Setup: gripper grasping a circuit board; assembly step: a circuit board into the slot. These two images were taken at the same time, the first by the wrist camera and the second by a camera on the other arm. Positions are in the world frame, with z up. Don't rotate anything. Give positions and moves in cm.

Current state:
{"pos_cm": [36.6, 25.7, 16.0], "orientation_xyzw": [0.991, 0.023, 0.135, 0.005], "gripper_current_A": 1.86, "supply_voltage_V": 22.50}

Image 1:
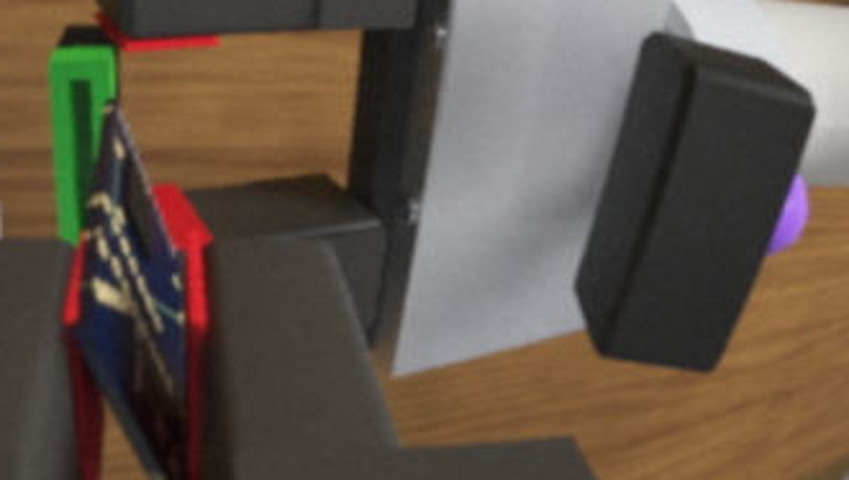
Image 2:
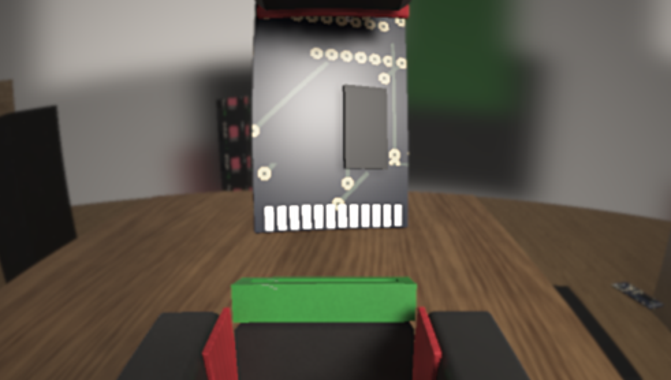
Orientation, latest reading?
[0.991, 0.023, 0.135, 0.005]
